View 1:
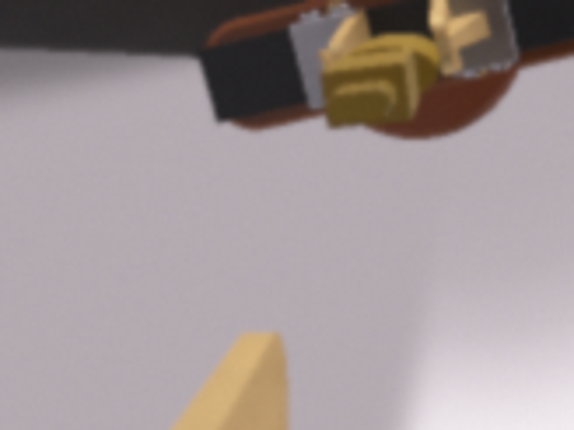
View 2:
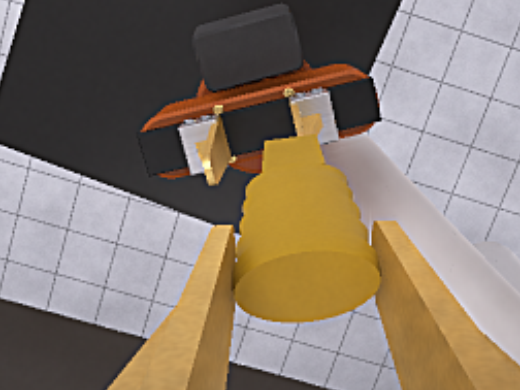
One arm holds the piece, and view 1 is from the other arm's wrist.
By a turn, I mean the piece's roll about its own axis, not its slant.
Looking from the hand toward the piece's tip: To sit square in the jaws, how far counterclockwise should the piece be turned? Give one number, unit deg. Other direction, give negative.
-6

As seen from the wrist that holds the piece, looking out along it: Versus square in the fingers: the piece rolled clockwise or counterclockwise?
counterclockwise

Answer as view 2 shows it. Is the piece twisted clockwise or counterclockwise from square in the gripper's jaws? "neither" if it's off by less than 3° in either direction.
counterclockwise
